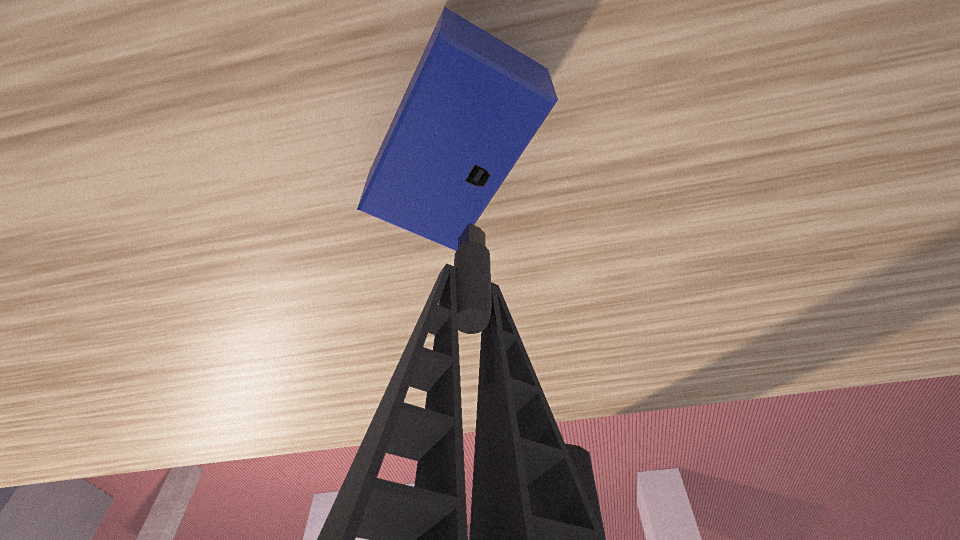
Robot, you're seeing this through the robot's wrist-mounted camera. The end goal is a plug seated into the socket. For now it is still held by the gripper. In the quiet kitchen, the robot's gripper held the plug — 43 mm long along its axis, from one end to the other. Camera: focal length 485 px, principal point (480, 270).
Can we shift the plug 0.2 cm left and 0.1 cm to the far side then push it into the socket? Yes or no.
No. That move goes the wrong way. Move the plug 0.2 cm right and 0.1 cm to the far side. Then push it straight in.
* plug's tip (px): (472, 234)
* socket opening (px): (478, 176)
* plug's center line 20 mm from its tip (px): (471, 270)
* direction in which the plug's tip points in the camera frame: [0.00, -0.64, 0.77]
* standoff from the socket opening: 4.2 cm
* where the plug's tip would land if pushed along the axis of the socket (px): (472, 174)
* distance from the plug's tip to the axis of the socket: 0.3 cm
